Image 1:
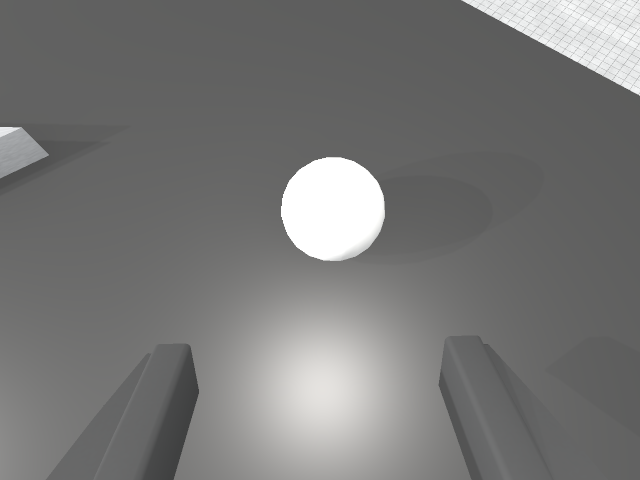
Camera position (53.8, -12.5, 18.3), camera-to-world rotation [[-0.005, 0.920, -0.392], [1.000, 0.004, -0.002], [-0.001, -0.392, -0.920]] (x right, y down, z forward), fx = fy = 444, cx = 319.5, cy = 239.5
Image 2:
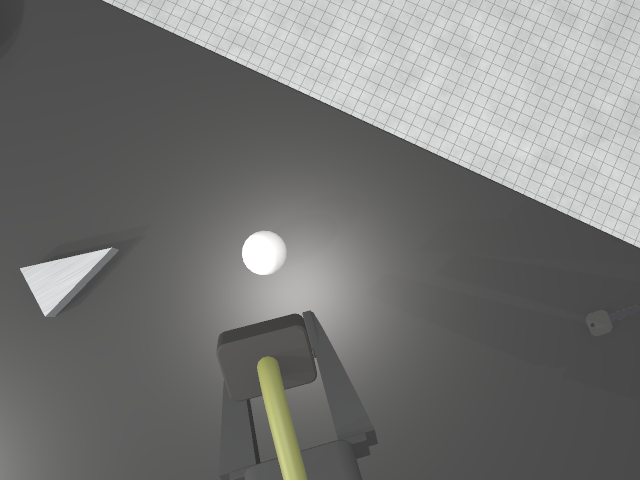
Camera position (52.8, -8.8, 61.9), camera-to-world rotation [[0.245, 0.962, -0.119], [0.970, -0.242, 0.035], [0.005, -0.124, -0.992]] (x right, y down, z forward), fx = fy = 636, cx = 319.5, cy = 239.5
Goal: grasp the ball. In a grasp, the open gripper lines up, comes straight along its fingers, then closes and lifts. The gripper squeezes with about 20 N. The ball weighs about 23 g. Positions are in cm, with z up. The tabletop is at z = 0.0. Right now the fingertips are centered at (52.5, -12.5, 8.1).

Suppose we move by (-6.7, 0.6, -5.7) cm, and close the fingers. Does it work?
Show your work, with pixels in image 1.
Open fingertips: (266, 213) and (403, 210)
Their height above the table: 2.4 cm
Way in: clear.
The fingers overlap it by 1.7 cm from their tips.
Width at the pads: 4.0 cm
Once gripped, the pads press on it about 20° from head-on.
Weight: about 23 g
Center of mass: (333, 209)
The pads can hold that.
Answer: Yes

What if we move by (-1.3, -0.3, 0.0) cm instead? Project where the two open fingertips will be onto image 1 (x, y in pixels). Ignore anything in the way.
(188, 311) and (422, 304)

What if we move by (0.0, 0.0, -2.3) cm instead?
(217, 379) and (420, 373)

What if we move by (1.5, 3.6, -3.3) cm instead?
(348, 439) and (545, 433)
